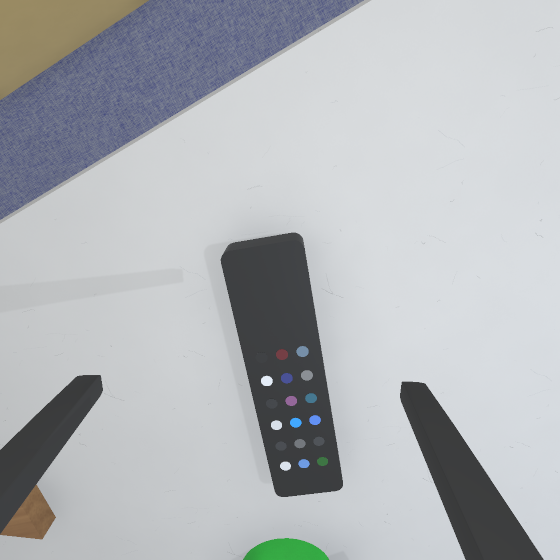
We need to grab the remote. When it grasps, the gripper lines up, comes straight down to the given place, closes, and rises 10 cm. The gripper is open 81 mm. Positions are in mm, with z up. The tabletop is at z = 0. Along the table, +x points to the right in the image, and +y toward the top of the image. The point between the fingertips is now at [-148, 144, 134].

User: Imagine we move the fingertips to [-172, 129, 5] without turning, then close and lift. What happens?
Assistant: A finger hits the remote on the way in.

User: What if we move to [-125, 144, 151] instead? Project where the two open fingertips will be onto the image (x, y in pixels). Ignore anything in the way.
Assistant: [167, 424] and [517, 432]

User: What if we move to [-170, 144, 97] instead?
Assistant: [86, 324] and [313, 328]

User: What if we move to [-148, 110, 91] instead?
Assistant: [160, 395] and [365, 399]

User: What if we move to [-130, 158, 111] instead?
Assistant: [185, 304] and [445, 309]

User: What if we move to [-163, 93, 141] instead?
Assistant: [65, 544] and [337, 552]

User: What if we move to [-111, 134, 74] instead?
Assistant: [254, 324] and [451, 328]

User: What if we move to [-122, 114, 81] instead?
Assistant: [228, 373] and [424, 377]
